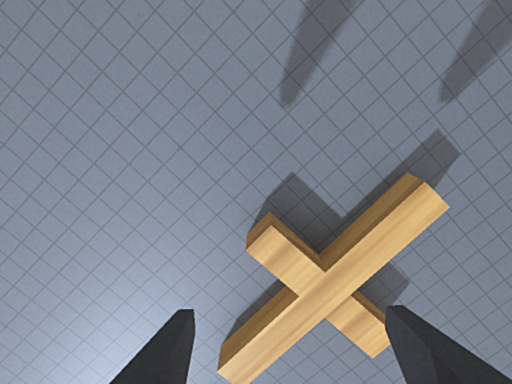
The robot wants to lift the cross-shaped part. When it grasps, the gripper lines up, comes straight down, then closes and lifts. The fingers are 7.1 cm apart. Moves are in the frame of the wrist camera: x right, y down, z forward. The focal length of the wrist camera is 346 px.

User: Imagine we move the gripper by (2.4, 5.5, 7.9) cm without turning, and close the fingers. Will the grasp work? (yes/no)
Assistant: no
